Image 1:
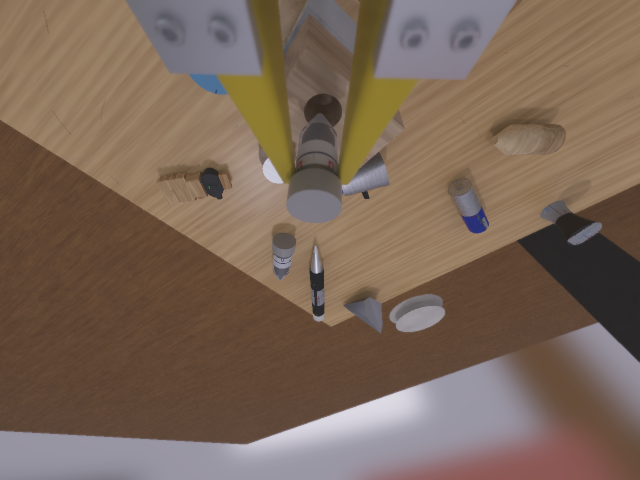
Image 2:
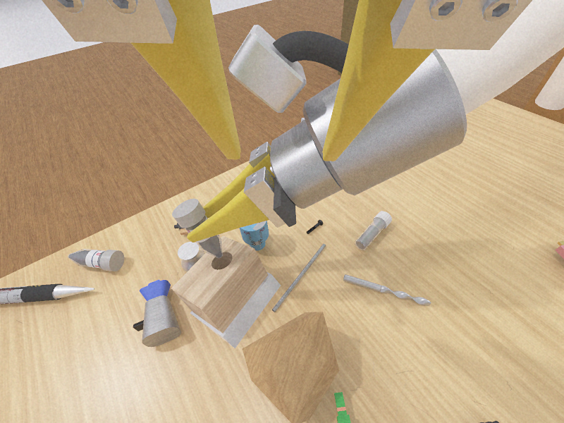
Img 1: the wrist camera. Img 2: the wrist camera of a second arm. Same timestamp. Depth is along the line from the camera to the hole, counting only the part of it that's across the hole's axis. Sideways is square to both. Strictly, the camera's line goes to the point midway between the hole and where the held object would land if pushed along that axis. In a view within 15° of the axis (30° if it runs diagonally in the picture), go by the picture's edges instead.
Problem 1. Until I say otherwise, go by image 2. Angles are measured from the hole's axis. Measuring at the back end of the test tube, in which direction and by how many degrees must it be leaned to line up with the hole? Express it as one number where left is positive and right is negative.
-2°

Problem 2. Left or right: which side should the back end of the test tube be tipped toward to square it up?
Right

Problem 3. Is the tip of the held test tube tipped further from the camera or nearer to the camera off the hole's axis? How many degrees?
4° nearer

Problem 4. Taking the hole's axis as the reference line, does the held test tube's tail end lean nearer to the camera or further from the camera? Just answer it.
further

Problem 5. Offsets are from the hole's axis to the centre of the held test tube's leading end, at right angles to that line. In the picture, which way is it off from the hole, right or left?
right

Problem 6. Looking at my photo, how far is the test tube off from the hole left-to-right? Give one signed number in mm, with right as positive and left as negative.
+0.9 mm

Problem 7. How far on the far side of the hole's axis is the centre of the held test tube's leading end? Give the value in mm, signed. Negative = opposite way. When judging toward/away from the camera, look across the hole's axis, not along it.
1.5

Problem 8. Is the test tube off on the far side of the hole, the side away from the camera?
Yes
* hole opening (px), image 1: (323,112)
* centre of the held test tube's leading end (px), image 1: (319,117)
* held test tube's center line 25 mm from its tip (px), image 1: (317,149)
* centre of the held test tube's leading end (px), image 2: (220,256)
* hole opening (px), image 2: (221,260)
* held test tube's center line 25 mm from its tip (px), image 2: (207,238)
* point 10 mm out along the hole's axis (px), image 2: (217,253)
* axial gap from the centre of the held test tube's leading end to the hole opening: 4.4 mm
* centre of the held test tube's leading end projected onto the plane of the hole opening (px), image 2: (222,259)
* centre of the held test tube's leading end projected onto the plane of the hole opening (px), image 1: (319,112)
